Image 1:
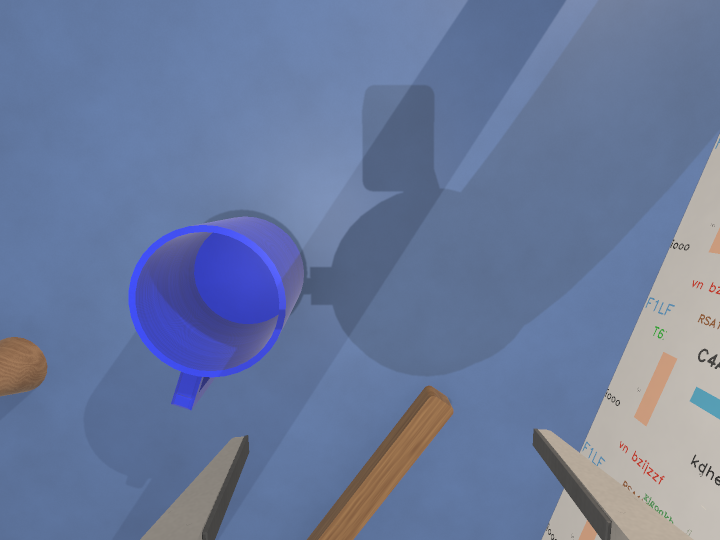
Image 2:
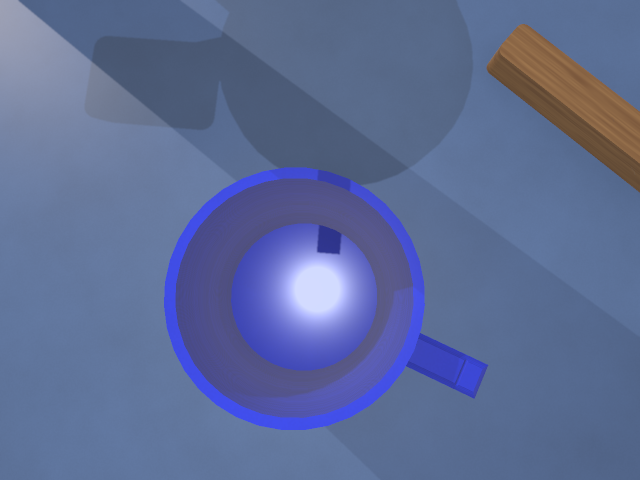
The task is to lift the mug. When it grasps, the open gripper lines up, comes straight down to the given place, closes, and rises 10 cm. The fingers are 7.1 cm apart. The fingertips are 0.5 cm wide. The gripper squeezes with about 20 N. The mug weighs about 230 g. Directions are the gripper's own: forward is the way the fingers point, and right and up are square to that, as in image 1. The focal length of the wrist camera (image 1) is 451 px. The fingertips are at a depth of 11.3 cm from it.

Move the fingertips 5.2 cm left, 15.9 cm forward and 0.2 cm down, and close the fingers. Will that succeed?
Yes.

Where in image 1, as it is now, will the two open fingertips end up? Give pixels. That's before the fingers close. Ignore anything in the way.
(220, 304) and (339, 302)

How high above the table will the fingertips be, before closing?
5.7 cm
